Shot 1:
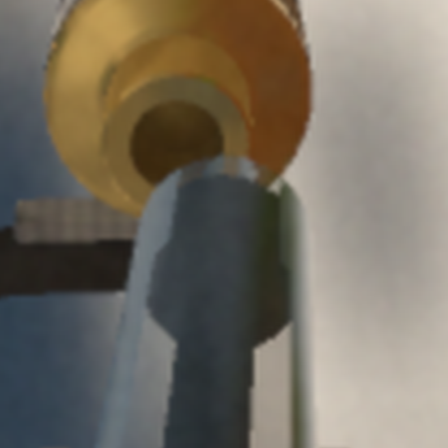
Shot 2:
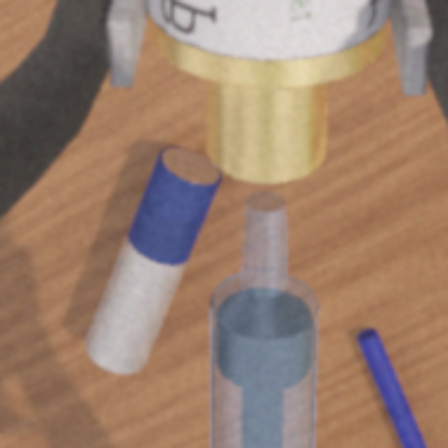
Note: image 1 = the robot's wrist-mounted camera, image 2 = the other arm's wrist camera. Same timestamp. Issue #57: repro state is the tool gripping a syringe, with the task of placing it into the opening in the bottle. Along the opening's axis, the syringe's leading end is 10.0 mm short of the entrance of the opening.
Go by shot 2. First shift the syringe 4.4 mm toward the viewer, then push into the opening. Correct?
No. Swing the syringe's tail end 3° away from the viewer, pivoting on its leading end. Then make that move, and push it straight in.
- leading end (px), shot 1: (229, 180)
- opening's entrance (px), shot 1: (176, 146)
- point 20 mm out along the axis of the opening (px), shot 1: (175, 223)
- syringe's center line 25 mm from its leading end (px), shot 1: (220, 290)
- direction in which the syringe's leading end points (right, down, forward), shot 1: [0.11, -0.38, 0.92]
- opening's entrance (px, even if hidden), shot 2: (265, 150)
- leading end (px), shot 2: (265, 201)
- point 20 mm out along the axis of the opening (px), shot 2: (263, 294)
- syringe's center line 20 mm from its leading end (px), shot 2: (263, 340)
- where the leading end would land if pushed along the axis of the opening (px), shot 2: (267, 129)
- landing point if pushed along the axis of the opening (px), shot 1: (227, 144)
